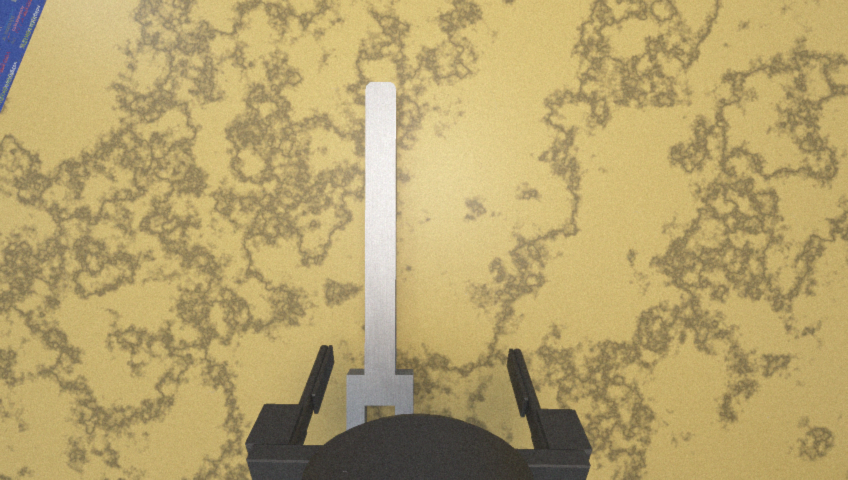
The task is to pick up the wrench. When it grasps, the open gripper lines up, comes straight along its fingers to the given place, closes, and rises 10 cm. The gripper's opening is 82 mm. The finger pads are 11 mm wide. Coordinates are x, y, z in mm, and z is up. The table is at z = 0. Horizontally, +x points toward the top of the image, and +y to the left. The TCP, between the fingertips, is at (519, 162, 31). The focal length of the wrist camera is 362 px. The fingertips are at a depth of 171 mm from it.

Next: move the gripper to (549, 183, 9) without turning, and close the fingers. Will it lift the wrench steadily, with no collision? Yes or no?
Yes
